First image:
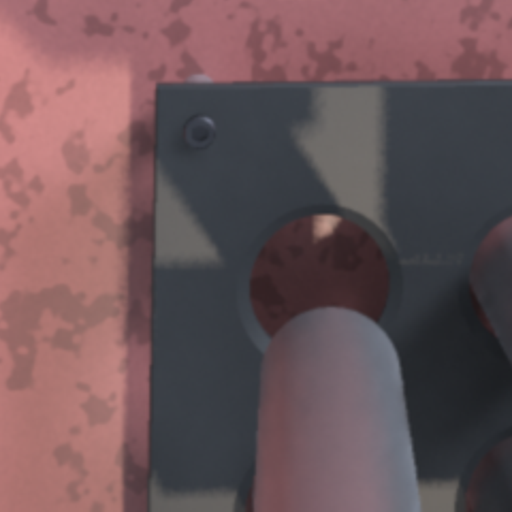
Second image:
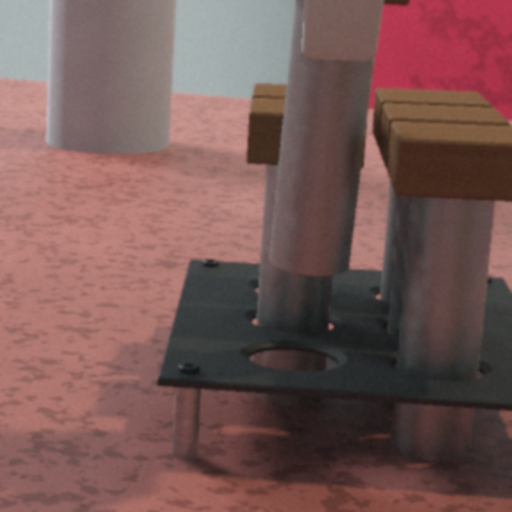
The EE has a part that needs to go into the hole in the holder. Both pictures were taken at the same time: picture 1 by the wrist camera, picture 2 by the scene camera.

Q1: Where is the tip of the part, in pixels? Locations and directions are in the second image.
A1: (309, 262)
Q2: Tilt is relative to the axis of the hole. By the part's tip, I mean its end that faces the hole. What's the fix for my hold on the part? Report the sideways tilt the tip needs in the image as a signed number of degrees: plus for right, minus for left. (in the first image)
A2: -5°
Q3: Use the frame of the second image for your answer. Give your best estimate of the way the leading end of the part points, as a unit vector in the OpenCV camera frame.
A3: [-0.04, 0.94, 0.33]
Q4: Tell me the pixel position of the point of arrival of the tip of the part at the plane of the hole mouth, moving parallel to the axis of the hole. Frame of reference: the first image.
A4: (313, 303)
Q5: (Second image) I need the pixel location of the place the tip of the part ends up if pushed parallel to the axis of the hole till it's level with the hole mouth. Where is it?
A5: (302, 357)
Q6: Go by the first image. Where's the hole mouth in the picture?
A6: (320, 288)
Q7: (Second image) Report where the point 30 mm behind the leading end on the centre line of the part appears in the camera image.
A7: (326, 109)
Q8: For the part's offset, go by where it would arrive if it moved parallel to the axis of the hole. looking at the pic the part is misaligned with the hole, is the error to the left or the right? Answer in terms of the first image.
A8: to the left
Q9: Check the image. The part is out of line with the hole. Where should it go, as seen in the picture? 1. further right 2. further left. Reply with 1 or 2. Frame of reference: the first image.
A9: 1
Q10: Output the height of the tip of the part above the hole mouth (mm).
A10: 19.0 mm
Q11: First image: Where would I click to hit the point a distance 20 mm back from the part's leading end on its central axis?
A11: (335, 485)
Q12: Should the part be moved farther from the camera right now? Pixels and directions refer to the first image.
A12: No
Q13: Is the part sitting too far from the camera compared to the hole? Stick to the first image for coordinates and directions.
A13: Yes
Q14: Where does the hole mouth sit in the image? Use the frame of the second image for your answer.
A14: (293, 355)
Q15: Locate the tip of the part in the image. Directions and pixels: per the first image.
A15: (330, 376)
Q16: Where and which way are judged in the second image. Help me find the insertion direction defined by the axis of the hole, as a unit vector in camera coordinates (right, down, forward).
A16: [-0.02, 0.97, 0.25]
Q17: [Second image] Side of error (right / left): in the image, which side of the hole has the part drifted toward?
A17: Right
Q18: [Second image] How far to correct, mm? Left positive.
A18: 1.7 mm
